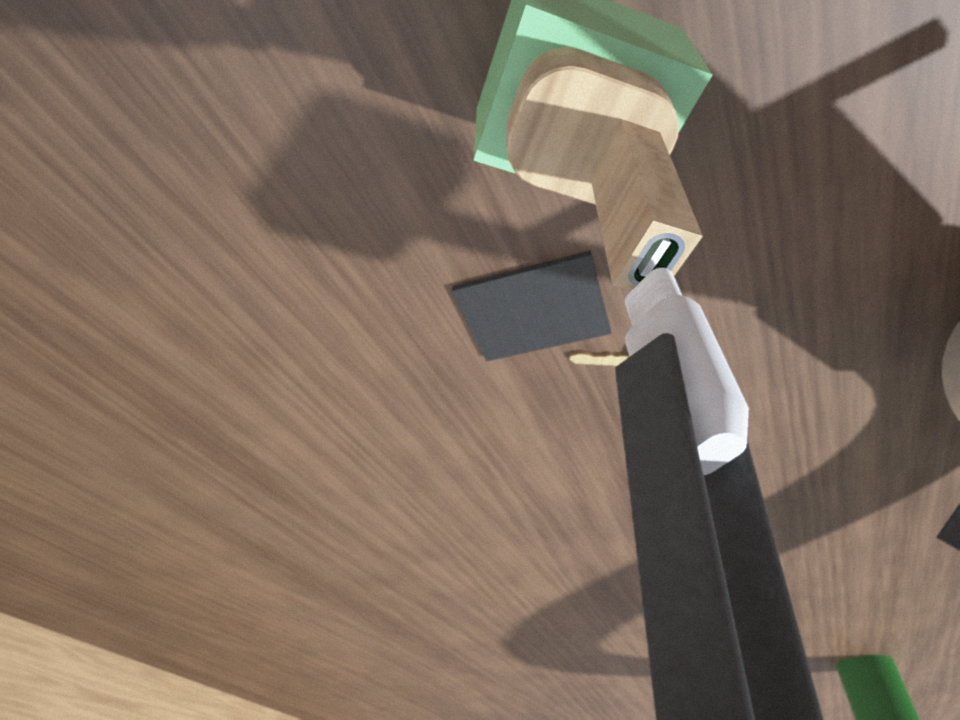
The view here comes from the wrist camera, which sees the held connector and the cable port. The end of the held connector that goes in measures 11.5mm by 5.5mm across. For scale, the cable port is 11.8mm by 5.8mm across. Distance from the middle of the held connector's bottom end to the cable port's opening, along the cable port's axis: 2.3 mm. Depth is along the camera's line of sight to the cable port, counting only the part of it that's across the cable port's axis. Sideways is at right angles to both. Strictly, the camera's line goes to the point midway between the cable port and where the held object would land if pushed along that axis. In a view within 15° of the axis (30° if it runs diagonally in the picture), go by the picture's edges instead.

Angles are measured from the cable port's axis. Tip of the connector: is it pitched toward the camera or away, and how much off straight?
Away, 3°
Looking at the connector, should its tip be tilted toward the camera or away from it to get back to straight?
toward
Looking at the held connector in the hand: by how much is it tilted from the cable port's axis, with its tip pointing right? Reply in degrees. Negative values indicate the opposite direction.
-3
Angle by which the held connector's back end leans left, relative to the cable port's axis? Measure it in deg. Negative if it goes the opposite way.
-3
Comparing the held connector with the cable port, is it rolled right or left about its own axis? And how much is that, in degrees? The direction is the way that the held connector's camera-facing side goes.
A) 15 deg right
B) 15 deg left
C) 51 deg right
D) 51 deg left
A
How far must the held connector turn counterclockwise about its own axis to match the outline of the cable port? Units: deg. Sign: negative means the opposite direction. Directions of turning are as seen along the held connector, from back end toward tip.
15
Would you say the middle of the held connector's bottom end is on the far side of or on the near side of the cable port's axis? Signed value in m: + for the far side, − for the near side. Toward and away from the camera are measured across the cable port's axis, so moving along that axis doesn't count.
0.0045
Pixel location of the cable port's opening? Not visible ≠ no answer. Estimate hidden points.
(655, 261)
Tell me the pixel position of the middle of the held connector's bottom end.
(648, 288)
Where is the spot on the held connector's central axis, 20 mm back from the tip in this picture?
(672, 353)
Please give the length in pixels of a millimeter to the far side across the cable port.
3.8
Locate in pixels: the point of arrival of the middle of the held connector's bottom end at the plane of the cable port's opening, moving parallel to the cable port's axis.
(646, 281)
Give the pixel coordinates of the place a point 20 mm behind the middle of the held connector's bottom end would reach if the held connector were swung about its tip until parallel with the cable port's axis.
(667, 359)
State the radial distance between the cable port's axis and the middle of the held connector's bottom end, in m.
0.0053 m
